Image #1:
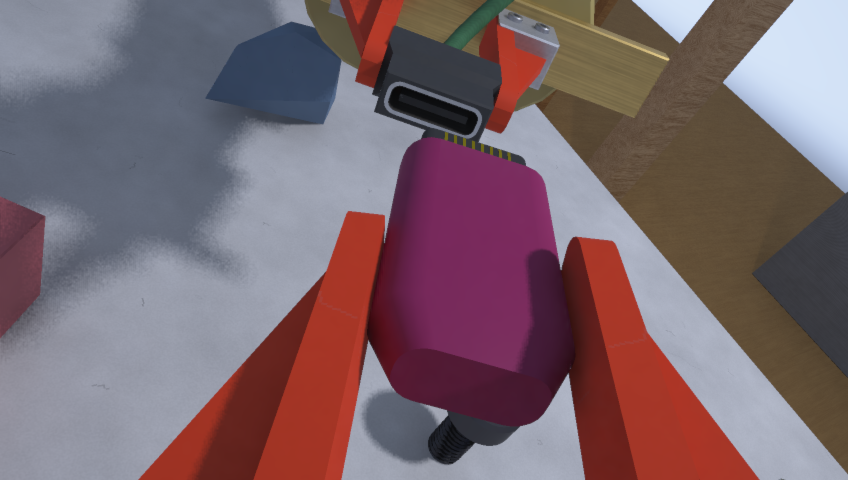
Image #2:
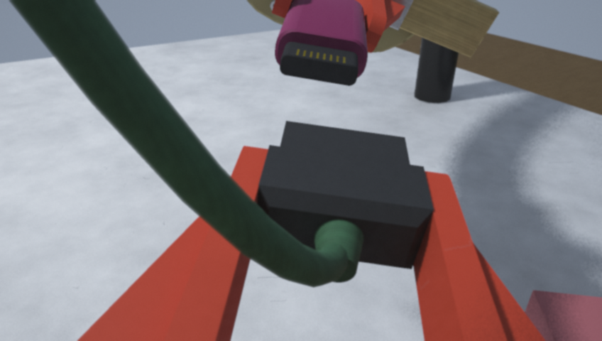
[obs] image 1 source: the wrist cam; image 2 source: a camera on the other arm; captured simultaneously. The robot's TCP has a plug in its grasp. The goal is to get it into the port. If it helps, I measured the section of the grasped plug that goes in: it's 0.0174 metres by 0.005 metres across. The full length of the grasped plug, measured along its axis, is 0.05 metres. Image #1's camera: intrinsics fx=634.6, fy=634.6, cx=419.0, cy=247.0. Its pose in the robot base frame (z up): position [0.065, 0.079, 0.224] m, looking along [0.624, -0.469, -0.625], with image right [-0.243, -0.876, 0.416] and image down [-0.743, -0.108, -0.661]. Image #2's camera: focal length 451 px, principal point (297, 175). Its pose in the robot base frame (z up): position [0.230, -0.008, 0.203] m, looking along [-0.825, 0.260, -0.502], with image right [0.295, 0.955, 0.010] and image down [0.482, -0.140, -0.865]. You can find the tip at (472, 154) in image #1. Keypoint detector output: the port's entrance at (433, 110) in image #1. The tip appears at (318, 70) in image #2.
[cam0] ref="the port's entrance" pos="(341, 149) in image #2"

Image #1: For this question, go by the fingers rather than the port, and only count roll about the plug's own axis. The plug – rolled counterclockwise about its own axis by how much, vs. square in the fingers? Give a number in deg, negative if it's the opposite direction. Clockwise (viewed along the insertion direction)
-12
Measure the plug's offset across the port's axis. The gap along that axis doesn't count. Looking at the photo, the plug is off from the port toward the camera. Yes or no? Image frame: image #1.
Yes
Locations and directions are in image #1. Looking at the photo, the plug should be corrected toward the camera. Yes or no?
No
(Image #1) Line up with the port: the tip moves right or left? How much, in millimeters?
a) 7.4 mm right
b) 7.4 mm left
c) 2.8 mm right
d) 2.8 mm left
b
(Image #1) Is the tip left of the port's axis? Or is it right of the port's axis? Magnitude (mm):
right, 7.4 mm
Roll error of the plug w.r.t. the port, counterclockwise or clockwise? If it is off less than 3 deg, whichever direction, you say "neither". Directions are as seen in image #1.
neither
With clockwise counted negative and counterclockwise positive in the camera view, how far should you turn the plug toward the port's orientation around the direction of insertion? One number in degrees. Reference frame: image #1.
-2°
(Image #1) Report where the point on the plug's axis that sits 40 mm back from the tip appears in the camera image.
(471, 322)
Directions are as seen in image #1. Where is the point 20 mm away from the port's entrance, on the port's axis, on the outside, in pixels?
(426, 159)
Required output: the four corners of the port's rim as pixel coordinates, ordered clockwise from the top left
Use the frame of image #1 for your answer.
(394, 82), (480, 114), (470, 137), (385, 107)
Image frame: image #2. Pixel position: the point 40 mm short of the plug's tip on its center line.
(326, 17)
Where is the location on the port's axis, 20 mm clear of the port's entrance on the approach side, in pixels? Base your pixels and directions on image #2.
(342, 101)
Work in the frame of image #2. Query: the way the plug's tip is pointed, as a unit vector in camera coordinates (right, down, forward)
[-0.09, 0.58, -0.81]
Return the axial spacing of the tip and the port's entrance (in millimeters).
23.1 mm
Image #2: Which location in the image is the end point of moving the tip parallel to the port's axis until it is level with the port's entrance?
(311, 120)
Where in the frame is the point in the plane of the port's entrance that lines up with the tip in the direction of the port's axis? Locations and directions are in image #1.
(472, 98)
